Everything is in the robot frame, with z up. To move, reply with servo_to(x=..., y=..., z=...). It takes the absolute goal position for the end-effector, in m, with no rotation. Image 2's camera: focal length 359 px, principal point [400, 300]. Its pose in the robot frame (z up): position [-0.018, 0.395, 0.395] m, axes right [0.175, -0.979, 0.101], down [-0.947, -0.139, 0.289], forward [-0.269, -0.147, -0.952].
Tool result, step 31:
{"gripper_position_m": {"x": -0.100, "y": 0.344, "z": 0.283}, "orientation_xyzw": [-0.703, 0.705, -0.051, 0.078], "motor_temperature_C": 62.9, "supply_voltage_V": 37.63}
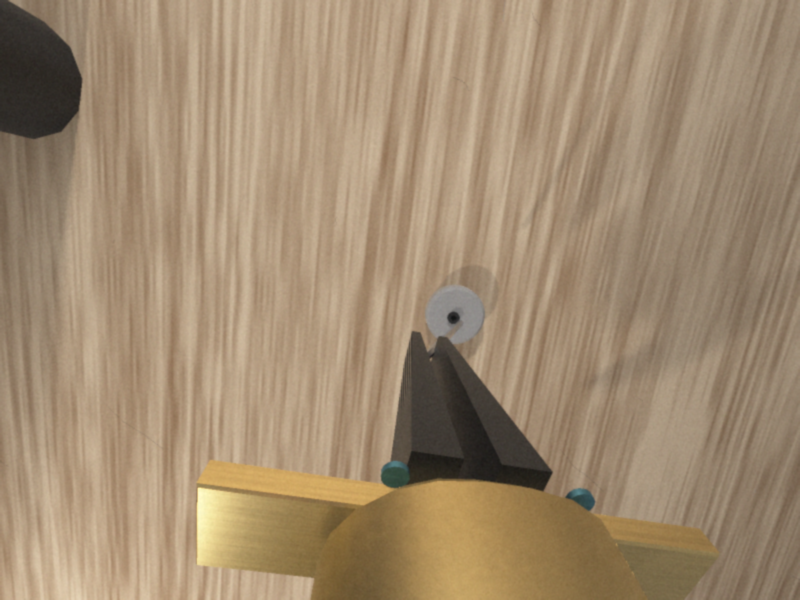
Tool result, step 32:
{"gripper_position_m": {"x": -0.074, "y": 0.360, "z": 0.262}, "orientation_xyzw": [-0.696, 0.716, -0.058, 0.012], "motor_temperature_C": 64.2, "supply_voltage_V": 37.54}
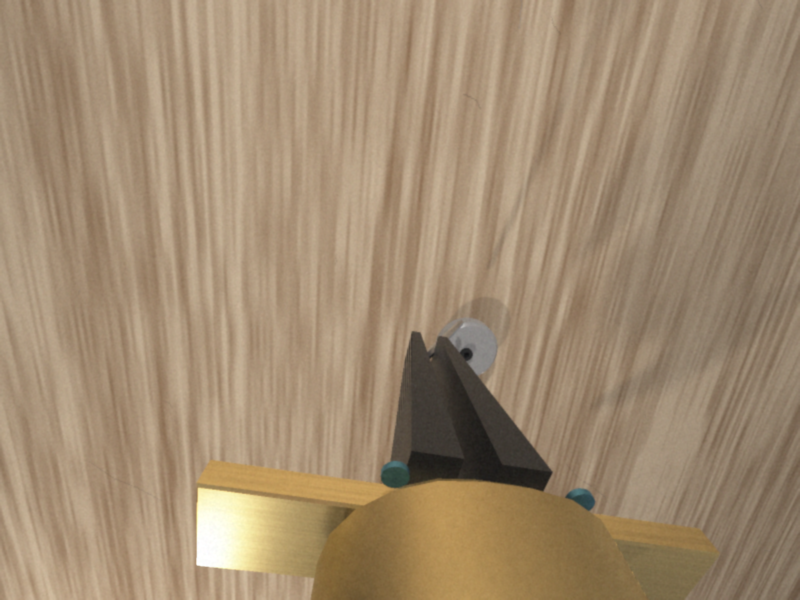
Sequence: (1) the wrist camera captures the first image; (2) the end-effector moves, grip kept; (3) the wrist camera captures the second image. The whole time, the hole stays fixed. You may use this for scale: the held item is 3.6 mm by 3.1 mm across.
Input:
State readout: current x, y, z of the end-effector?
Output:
{"x": -0.074, "y": 0.360, "z": 0.262}
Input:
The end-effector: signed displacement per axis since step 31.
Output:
{"x": 0.026, "y": 0.016, "z": -0.021}
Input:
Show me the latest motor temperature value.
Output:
64.2 C
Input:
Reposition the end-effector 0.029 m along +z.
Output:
servo_to(x=-0.074, y=0.360, z=0.291)
